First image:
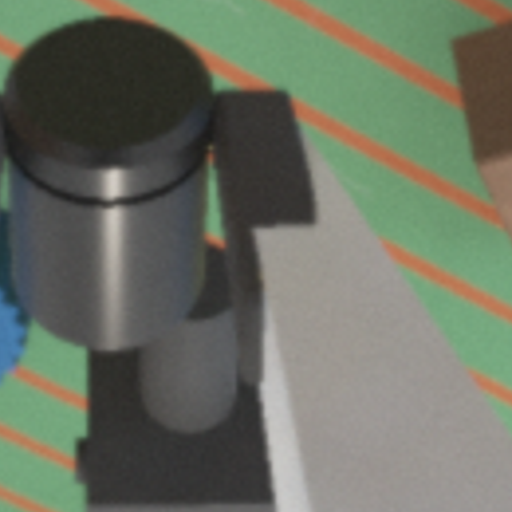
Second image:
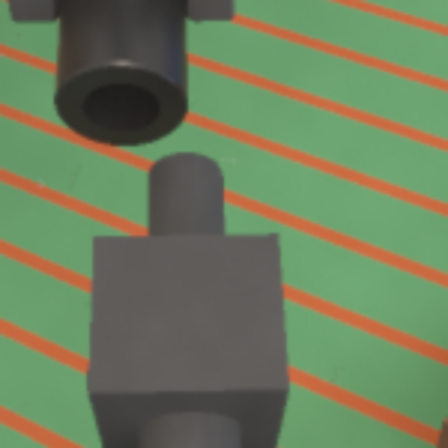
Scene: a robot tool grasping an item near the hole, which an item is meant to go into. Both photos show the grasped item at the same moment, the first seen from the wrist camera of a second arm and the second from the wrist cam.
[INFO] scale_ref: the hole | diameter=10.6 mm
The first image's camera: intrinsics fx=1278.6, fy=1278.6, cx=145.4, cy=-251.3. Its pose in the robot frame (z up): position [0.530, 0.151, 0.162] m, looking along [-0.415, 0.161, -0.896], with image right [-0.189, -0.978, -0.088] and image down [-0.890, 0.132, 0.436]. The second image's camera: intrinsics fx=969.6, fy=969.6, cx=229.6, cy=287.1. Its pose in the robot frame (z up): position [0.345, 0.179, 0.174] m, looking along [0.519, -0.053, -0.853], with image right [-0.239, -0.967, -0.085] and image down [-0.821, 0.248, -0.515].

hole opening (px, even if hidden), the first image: [108, 266]
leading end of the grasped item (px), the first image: [193, 278]
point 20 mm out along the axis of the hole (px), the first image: [108, 397]
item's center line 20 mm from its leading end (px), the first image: [187, 400]
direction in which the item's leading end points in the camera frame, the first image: [0.02, -0.87, -0.49]
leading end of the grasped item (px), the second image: [185, 173]
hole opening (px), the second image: [121, 108]
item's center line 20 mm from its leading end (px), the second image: [187, 302]
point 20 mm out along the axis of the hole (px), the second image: [119, 234]
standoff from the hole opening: 7.6 mm
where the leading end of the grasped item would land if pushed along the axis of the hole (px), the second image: [184, 128]
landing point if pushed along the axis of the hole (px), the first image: [195, 226]

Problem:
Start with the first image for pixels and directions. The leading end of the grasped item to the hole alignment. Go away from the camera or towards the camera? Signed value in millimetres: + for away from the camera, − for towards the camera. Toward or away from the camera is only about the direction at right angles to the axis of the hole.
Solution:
-5.0

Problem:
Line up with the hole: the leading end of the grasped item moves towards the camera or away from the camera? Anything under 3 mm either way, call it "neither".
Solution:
towards

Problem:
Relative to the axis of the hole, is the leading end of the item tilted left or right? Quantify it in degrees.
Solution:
0°

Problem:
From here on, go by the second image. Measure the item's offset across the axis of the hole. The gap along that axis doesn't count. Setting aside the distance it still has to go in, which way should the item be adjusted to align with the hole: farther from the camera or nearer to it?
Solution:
Nearer

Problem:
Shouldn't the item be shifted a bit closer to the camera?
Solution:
Yes
